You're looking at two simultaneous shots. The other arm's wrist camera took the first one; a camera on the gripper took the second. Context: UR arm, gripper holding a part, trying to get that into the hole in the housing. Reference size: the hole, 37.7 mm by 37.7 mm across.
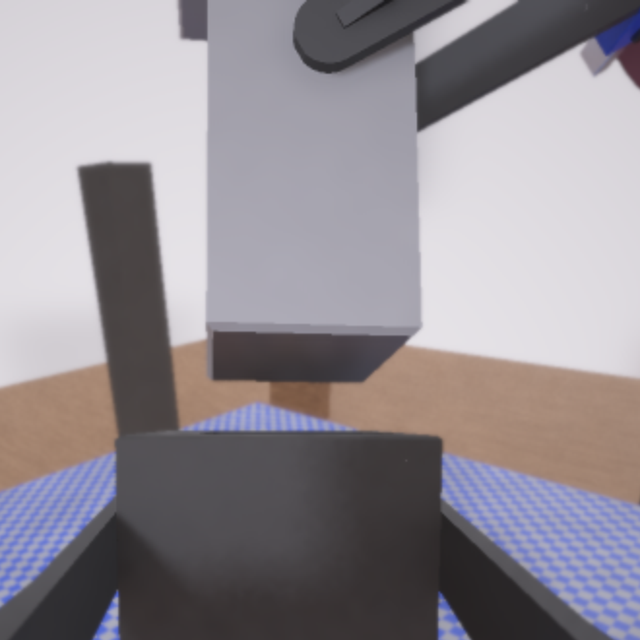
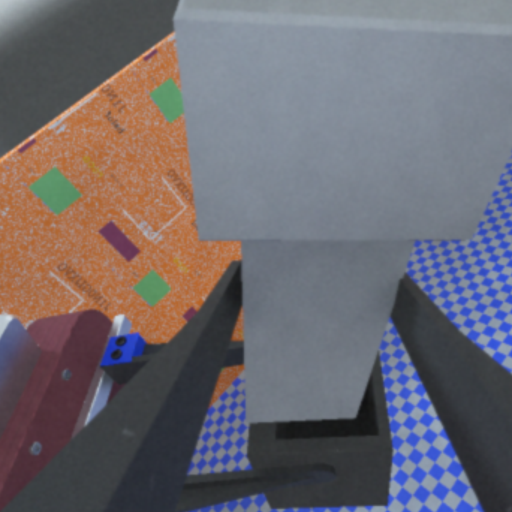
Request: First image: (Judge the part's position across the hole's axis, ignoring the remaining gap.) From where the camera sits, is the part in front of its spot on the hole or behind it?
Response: in front
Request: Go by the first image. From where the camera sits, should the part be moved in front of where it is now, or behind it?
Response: behind
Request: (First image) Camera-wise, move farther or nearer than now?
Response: Farther
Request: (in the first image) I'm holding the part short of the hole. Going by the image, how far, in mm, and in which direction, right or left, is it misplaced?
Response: 1.4 mm, right
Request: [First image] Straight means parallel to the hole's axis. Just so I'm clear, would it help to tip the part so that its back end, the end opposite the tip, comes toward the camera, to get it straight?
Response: Yes
